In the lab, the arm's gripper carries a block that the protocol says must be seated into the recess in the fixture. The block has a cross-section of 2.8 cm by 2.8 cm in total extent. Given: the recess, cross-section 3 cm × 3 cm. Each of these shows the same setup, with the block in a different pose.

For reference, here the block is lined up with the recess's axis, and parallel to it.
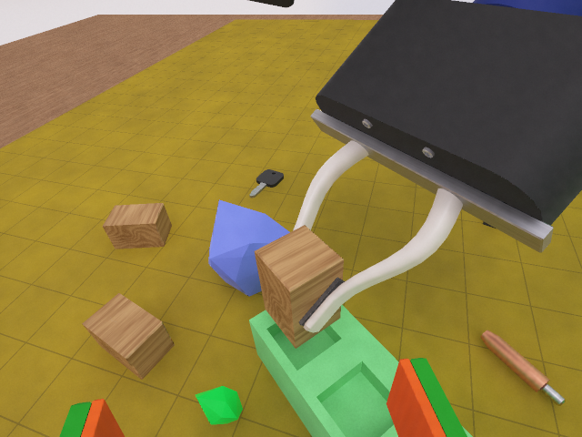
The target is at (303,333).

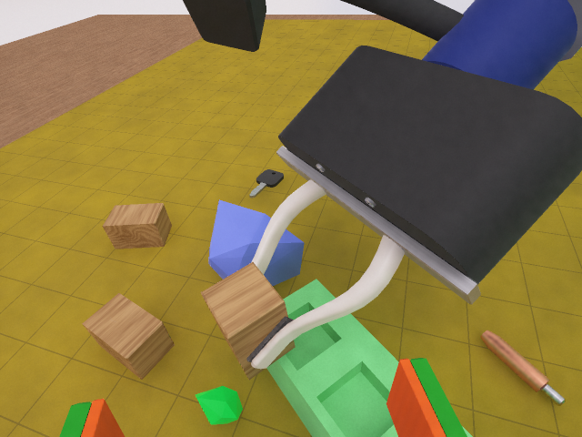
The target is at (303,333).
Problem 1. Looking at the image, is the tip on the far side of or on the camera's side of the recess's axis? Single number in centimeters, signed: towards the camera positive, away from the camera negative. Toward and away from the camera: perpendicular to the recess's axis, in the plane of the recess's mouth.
0.3

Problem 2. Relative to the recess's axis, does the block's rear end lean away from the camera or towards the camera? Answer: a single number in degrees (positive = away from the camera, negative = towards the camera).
-3

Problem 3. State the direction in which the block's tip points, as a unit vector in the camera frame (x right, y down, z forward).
[0.11, 0.71, 0.70]
